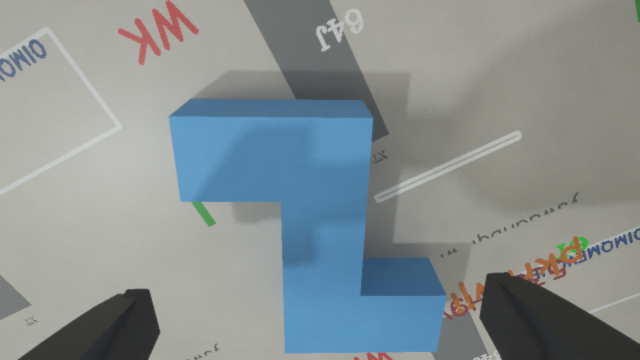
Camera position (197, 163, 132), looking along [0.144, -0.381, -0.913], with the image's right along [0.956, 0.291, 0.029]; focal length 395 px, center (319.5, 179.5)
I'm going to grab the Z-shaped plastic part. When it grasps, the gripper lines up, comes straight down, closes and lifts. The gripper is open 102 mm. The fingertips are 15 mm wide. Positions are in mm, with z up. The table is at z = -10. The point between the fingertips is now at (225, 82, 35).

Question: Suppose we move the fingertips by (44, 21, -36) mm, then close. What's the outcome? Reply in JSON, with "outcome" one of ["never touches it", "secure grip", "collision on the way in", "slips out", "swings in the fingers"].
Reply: {"outcome": "collision on the way in"}

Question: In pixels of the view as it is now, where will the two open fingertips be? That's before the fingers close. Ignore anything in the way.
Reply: (310, 228) and (569, 217)

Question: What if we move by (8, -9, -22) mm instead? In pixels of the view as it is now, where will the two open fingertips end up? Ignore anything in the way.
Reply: (195, 293) and (466, 280)

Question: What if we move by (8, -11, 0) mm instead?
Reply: (176, 340) and (489, 326)

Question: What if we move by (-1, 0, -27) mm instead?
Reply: (179, 259) and (452, 247)

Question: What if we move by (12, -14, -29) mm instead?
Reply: (206, 292) and (463, 280)
